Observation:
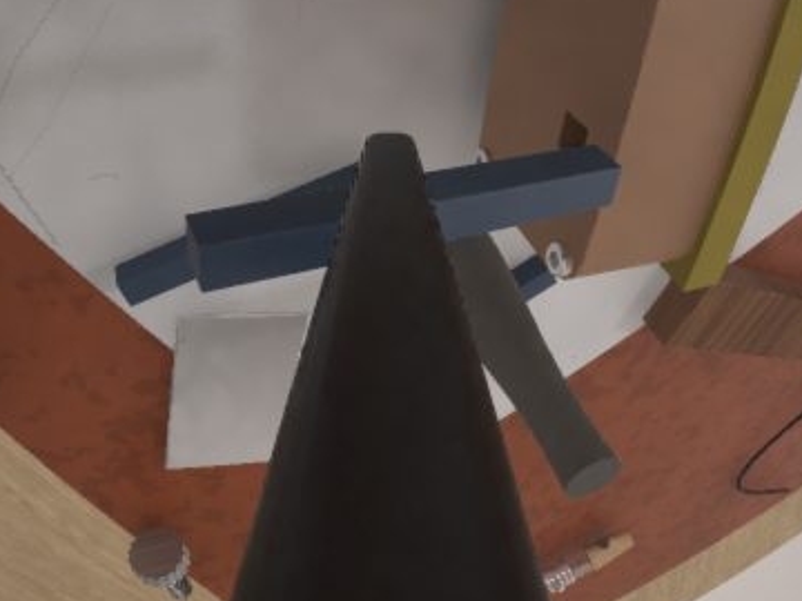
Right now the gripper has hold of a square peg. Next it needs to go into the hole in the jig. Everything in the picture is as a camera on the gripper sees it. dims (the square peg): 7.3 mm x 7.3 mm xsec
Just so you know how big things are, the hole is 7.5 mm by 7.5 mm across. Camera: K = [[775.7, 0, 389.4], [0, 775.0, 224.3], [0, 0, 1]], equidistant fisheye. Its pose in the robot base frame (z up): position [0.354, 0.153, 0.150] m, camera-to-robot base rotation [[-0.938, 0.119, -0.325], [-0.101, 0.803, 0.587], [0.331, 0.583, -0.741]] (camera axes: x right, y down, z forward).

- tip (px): (602, 174)
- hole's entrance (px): (572, 138)
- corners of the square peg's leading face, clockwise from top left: (593, 143), (622, 167), (610, 206), (583, 181)
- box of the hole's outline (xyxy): [557, 109, 588, 167]
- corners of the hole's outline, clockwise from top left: (566, 109), (588, 130), (578, 167), (557, 145)
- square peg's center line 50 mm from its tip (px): (295, 233)
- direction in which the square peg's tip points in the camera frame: [0.90, -0.18, 0.39]
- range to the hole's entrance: 13.7 cm
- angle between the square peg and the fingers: 65°
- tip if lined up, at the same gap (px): (550, 140)
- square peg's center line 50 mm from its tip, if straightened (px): (285, 210)
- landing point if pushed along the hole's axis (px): (625, 172)
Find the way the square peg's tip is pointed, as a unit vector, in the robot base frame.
[-1.00, -0.01, -0.09]
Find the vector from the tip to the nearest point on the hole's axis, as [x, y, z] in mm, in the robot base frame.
[0.0, 2.9, -15.5]
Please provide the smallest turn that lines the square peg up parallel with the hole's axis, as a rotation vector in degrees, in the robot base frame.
[0, 5, 0]
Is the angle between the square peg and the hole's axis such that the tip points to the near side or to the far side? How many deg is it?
far side, 4°
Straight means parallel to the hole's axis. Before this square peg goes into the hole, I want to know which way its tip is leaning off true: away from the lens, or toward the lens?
Away from the lens
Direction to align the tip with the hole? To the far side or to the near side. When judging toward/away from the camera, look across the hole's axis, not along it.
far side
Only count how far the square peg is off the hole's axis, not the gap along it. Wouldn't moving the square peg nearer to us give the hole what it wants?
No
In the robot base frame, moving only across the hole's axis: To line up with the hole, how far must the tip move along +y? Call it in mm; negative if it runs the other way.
2.9
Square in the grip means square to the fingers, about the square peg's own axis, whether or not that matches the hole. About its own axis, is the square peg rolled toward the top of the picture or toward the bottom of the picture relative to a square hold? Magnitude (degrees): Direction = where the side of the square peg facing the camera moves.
down, 7°
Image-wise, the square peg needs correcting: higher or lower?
Higher
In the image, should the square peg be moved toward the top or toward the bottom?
Top
